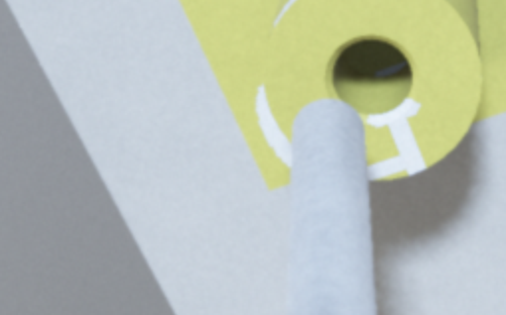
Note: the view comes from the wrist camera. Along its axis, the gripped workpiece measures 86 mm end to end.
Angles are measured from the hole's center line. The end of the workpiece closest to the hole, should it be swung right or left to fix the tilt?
It should be swung right.

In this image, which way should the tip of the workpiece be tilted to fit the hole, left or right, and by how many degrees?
Right, 4 degrees

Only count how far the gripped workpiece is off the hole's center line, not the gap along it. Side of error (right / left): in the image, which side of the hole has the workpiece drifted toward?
Left

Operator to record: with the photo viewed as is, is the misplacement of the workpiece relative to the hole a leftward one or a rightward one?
Leftward

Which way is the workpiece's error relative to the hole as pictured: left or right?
Left

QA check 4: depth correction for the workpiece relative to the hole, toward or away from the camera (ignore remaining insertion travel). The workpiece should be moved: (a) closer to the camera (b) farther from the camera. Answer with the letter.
a

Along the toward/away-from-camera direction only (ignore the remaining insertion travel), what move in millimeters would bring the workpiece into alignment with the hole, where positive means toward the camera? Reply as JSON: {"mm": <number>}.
{"mm": 1.2}
